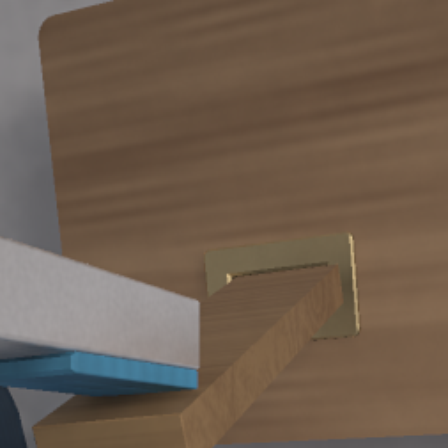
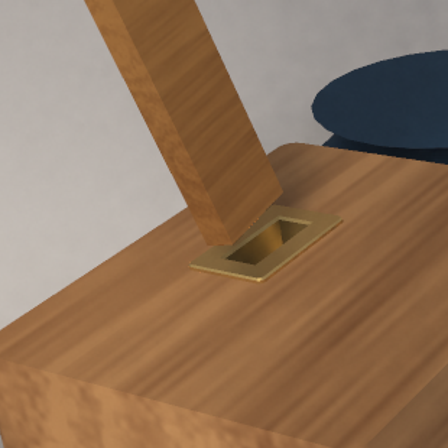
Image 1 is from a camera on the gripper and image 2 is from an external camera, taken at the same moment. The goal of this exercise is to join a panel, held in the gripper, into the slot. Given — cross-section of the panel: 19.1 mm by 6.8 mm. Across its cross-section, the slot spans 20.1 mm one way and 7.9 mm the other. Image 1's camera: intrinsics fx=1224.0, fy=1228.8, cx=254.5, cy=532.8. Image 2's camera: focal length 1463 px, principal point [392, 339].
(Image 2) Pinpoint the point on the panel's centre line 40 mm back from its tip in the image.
[161, 42]

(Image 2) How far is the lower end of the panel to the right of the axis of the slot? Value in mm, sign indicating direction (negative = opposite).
-3.6

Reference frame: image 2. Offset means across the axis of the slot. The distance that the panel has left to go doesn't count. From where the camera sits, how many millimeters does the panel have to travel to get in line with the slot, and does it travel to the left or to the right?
3.6 mm, to the right

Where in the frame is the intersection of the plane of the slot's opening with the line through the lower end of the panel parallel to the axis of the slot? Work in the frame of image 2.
[251, 251]

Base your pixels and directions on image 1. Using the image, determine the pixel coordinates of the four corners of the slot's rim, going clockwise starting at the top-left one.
[229, 276], [325, 265], [329, 308], [233, 317]

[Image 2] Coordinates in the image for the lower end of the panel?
[246, 219]

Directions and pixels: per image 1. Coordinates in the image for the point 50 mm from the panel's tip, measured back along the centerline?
[208, 361]

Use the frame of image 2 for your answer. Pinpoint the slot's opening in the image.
[267, 239]

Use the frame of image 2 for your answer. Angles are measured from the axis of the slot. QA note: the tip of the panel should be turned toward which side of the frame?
Left

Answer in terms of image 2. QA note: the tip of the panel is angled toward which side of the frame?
Right

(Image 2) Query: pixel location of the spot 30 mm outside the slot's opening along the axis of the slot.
[247, 103]

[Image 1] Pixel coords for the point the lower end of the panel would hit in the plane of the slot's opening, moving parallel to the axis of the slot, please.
[306, 289]

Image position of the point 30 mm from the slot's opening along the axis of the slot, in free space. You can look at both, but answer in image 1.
[201, 293]

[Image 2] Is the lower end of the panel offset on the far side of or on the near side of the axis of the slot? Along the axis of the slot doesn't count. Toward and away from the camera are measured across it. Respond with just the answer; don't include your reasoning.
Near side

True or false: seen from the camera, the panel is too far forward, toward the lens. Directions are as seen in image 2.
True

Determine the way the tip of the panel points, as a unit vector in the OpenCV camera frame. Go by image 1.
[0.26, -0.39, 0.88]

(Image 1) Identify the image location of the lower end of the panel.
[289, 289]

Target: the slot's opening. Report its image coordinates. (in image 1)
[278, 292]

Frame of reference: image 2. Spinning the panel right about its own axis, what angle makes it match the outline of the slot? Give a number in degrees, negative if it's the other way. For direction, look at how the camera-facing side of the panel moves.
0

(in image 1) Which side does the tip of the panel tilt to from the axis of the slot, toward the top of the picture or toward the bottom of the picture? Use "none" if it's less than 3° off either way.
Up
